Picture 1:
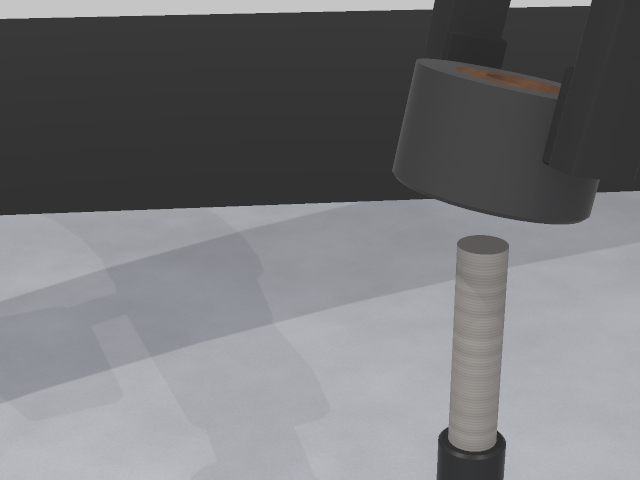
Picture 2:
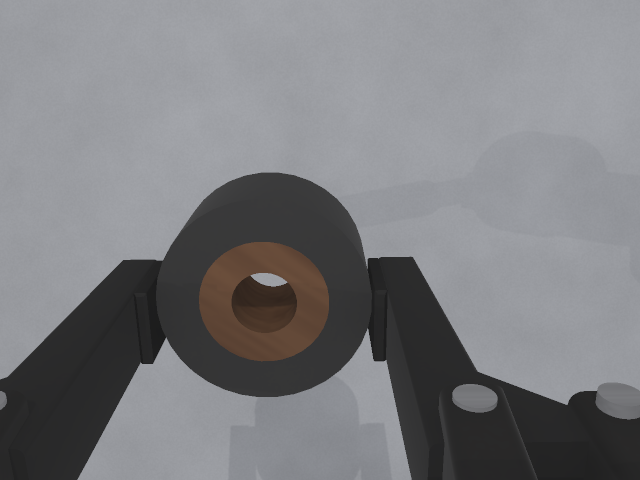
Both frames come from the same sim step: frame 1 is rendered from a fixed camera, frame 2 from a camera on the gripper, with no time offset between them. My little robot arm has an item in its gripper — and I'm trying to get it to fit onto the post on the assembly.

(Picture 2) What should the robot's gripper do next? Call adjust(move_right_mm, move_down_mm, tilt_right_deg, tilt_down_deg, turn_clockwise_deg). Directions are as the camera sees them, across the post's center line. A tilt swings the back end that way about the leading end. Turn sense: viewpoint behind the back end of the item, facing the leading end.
adjust(0.4, -0.5, -2, -13, 0)
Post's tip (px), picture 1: (483, 244)
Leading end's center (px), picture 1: (489, 194)
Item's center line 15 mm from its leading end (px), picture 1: (509, 113)
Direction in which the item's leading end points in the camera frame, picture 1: [-0.19, 0.95, 0.26]
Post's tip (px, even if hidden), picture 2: (279, 252)
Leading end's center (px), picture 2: (272, 260)
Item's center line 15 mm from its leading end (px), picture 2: (266, 289)
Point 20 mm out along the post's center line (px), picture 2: (269, 264)
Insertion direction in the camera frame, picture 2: [0.02, -0.09, 1.00]
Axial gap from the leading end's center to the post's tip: 9.8 mm
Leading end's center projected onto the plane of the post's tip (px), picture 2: (277, 255)
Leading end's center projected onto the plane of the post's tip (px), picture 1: (486, 245)

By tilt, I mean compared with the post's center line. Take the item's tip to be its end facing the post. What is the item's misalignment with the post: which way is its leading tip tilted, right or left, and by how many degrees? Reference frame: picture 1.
Left, 10 degrees

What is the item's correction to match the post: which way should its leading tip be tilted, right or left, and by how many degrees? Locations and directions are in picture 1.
Right, 10 degrees

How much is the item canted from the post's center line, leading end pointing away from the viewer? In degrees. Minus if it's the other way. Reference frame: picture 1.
-8

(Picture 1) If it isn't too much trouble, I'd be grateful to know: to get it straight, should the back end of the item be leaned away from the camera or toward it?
Toward
